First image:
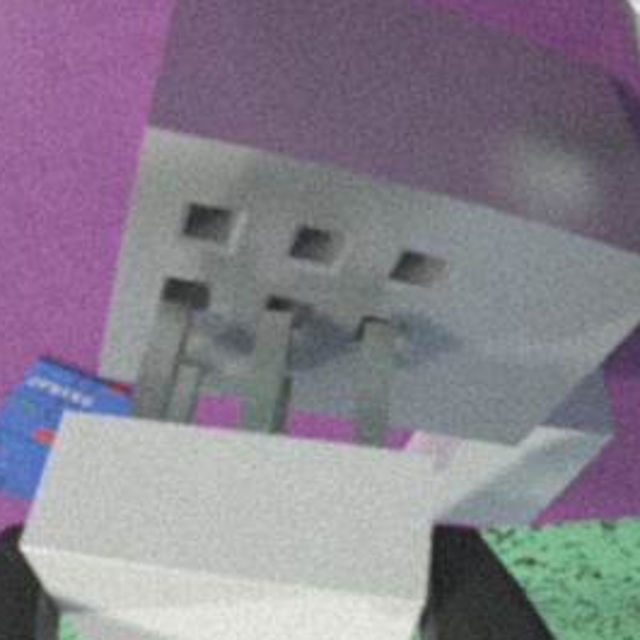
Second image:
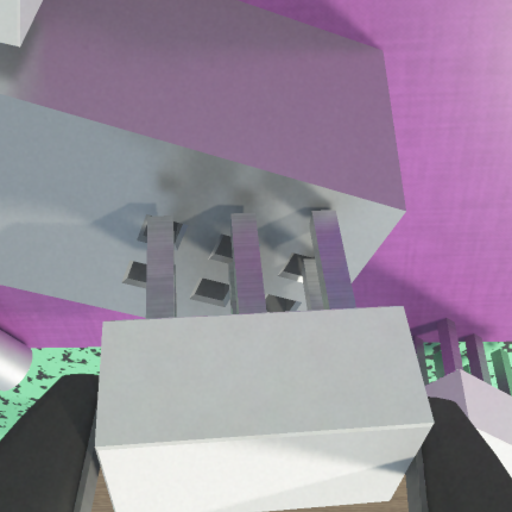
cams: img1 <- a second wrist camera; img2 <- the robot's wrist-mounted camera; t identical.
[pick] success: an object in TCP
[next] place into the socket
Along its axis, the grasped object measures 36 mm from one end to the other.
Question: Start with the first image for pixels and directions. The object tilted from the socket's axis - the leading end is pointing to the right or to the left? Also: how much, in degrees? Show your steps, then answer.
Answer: Leading end at (278, 354)
30 mm back along its center line: (234, 578)
If it were straight, that would be at (272, 585)
The difference has a component of 38.3 px to the left
At about 9.6 px/mm, that's 38.3 / 9.6 = 4.0 mm
Its back end leans asin(4.0 / 30) = 8° that way, so its leading end points to the right
So: right, 8°
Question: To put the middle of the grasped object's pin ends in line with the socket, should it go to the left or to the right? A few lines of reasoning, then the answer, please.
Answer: Leading end at (278, 354), socket at (301, 286)
Gap along the axis ≈ 2.3 mm
Pushed straight in, it lands at (278, 339)
Its miss has a component of 22.1 px to the left
Scale that way ≈ 8.41 px/mm
Offset = 22.1 / 8.41 = 2.6 mm
So: right
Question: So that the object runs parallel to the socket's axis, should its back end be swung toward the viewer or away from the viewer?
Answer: away
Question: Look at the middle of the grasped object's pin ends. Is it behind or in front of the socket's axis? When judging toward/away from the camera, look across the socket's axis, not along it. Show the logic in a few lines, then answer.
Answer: The first image: leading end at (278, 354), socket at (301, 286)
The second image: leading end at (241, 245), socket at (223, 272)
Let g be the gap along the axis, d the offset away from the first image's camera, and s the offset to the right in the first image
s ≈ -2.6 mm
In the first image it looks 8.4 mm out along the axis: 0.75 g + 0.66 d + 0.01 s = 8.4
In the second image it looks -4.4 mm out along the axis: 0.79 g - 0.61 d + 0.02 s = -4.4
Solving: g = 2.3 mm, d = 10.1 mm
So: behind
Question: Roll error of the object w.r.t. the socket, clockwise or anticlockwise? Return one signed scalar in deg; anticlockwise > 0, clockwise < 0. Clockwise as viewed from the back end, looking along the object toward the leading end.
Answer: 17
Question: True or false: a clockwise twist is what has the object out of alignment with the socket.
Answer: False
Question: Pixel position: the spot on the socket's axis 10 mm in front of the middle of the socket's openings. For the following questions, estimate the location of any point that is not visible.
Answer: (301, 355)
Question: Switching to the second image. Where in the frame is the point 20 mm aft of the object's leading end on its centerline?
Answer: (252, 362)
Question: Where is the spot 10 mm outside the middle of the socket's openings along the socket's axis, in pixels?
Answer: (218, 323)
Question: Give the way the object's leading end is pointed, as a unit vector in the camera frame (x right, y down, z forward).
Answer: [-0.10, -0.75, 0.65]
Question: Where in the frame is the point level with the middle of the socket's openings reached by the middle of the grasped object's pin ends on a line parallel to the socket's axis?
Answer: (242, 234)
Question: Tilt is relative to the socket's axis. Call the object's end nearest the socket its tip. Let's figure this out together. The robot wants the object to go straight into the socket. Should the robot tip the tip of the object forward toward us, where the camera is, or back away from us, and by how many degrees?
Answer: Back away from us, 2 degrees.
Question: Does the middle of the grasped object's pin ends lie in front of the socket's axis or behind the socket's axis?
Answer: in front
